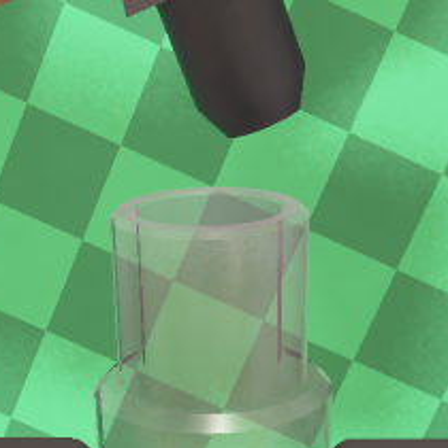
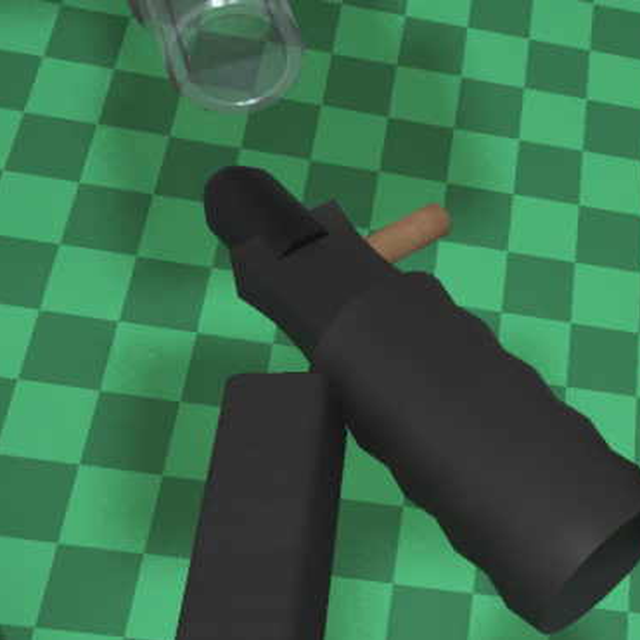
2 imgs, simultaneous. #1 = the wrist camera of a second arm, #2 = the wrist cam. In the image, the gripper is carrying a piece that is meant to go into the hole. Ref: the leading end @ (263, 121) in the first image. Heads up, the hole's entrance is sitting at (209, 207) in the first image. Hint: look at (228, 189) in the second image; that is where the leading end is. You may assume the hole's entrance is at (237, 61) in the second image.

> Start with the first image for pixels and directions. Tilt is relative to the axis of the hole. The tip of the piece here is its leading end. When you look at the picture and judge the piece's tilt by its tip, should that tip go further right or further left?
The tip should go further left.

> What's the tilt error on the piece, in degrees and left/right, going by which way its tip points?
21° right

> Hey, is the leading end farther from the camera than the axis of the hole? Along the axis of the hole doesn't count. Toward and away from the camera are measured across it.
yes

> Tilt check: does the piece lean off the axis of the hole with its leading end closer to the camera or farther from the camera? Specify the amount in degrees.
farther, 1°

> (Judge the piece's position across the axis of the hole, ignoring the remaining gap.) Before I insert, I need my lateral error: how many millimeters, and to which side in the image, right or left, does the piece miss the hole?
3.2 mm, right
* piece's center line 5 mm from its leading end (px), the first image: (233, 40)
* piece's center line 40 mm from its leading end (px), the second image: (542, 504)
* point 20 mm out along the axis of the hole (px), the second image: (300, 240)
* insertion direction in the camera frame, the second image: [-0.35, -0.80, 0.49]
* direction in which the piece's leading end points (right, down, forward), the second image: [-0.66, -0.64, 0.39]
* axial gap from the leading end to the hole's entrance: 2.8 mm
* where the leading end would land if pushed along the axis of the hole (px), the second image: (221, 167)
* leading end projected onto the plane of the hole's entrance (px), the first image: (263, 167)
